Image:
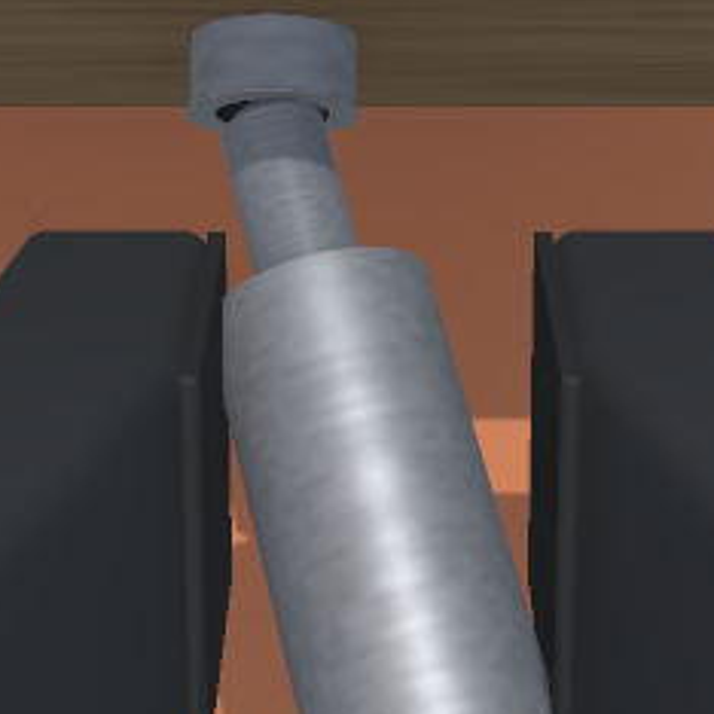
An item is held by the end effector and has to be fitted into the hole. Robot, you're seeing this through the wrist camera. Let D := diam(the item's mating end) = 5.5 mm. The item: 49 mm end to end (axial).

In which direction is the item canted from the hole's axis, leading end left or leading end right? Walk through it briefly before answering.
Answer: Leading end at (268, 115)
30 mm back along its center line: (416, 668)
If it were straight, that would be at (258, 708)
The difference has a component of 153.3 px right
At about 21.0 px/mm, that's 153.3 / 21.0 = 7.3 mm
Its back end leans asin(7.3 / 30) = 14° that way, so its leading end points left
Answer: left
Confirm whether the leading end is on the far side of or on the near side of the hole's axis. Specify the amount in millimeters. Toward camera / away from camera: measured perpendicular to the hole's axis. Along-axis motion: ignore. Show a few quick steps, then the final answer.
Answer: Leading end at (268, 115), hole at (272, 114)
Gap along the axis ≈ 0.8 mm
Pushed straight in, it lands at (268, 101)
Its miss has a component of 13.0 px to the near side
Scale that way ≈ 5.01 px/mm
Offset = 13.0 / 5.01 = 2.6 mm
Answer: 2.6 mm to the near side
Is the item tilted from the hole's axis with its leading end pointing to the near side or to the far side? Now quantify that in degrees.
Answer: 13° to the far side
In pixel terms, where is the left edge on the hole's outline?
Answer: (214, 113)
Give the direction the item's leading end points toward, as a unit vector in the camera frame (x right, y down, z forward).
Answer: [-0.25, -0.83, 0.50]
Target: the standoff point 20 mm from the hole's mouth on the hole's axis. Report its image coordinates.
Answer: (266, 489)
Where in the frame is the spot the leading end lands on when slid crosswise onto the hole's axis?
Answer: (272, 128)
